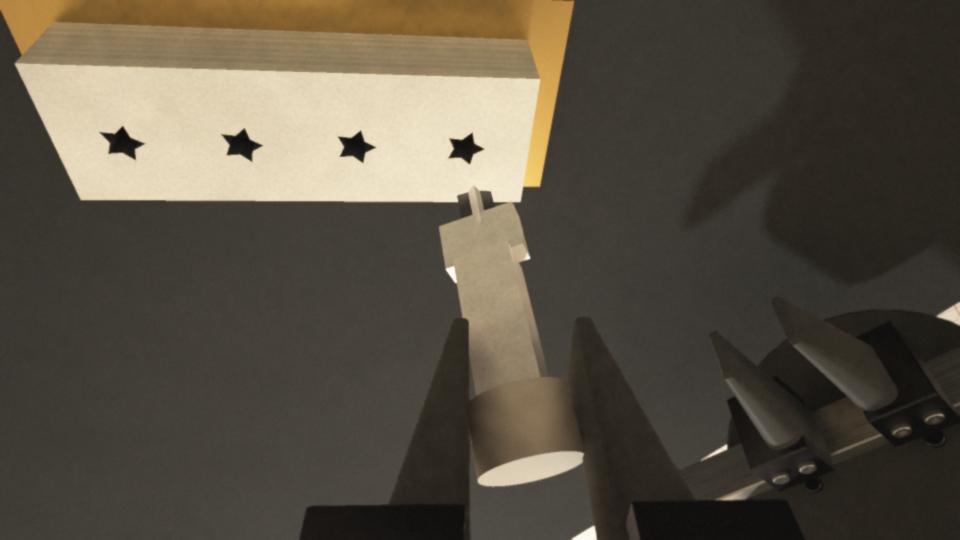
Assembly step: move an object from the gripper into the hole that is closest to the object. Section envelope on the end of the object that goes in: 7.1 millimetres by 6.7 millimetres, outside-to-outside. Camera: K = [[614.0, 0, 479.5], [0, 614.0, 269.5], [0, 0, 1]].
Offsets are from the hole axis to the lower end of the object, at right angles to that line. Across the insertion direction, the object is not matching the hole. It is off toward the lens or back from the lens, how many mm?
Toward the lens, 4.8 mm.

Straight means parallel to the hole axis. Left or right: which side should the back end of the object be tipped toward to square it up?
Left

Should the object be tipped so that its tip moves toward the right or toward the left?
Its tip should move toward the right.

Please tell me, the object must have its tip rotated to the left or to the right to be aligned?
To the right.

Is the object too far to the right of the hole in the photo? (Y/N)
Y

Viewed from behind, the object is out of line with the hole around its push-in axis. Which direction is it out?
Counterclockwise

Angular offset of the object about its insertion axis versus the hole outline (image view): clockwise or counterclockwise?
counterclockwise

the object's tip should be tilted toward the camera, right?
no
